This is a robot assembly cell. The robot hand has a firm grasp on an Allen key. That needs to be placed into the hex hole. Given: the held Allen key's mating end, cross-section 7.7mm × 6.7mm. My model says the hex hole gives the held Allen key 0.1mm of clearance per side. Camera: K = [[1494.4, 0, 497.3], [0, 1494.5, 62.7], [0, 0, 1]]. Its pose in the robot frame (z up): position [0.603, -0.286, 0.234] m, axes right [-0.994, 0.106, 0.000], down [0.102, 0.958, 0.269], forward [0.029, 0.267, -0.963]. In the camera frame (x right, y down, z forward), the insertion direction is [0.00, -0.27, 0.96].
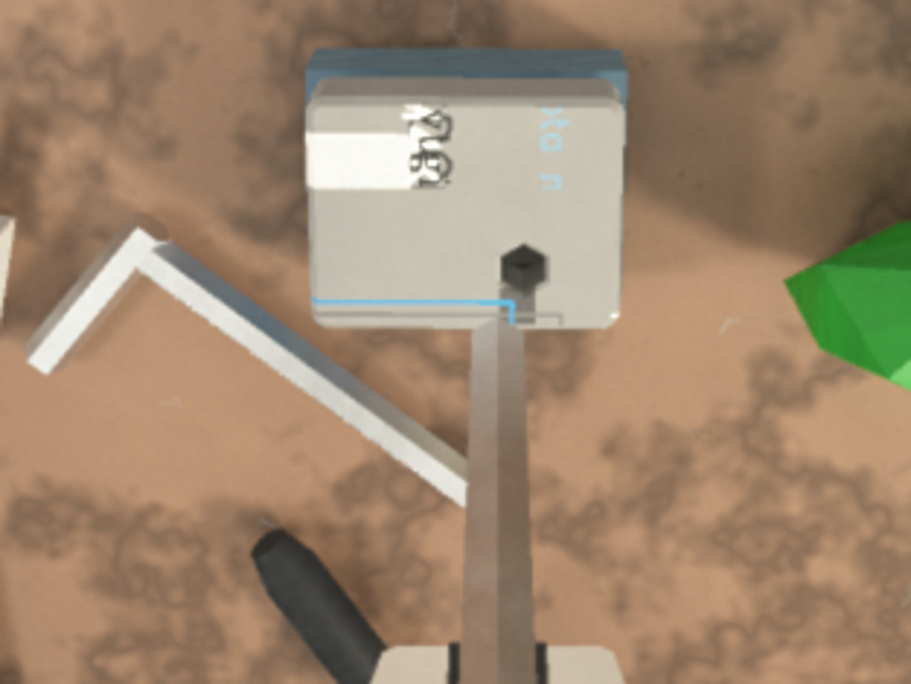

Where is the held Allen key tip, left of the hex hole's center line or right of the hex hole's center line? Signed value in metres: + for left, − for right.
+0.0038
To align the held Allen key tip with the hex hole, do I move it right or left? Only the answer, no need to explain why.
right
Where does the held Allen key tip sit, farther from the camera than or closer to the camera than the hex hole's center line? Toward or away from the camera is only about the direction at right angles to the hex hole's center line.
closer
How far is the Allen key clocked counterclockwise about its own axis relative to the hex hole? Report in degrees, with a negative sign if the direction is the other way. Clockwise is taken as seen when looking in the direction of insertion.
+0.3
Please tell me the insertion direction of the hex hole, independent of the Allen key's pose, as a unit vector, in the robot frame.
[0.00, 0.00, -1.00]
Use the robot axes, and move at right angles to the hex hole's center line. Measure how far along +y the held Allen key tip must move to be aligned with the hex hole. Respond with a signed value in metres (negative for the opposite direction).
+0.0036
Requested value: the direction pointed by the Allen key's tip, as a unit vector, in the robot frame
[0.00, 0.00, -1.00]
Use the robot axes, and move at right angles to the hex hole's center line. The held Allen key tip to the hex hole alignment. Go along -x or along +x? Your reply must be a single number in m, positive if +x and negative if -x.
-0.0035
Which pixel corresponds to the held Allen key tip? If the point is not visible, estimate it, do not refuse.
[497, 342]
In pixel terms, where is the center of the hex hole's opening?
[523, 270]
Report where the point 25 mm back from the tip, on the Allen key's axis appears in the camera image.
[497, 440]
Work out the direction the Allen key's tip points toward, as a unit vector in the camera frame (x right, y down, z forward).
[0.00, -0.27, 0.96]
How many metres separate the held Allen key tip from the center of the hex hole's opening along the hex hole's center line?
0.0310 m
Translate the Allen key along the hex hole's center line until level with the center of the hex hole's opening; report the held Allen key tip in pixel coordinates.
[497, 250]
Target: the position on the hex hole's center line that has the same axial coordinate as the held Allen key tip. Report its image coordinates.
[527, 364]
